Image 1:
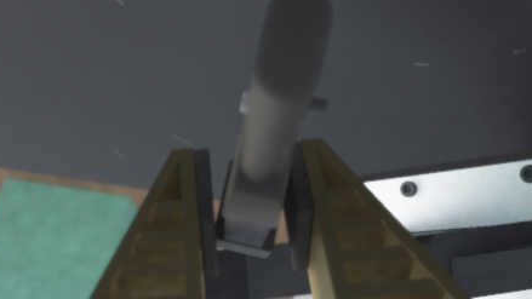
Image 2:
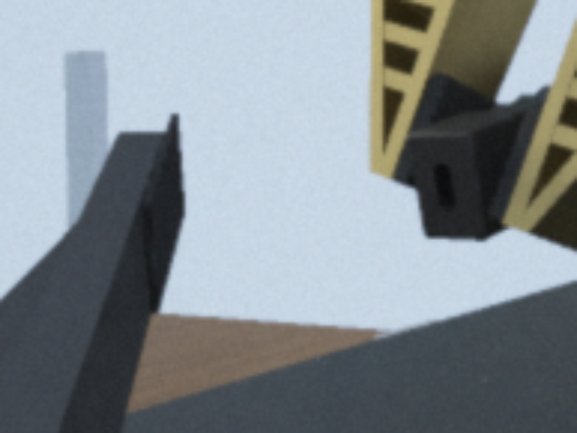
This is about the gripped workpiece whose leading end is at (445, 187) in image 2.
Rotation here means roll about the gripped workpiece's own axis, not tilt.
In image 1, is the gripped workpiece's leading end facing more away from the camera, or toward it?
Away
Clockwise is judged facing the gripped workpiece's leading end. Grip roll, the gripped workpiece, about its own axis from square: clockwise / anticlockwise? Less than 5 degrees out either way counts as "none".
Anticlockwise
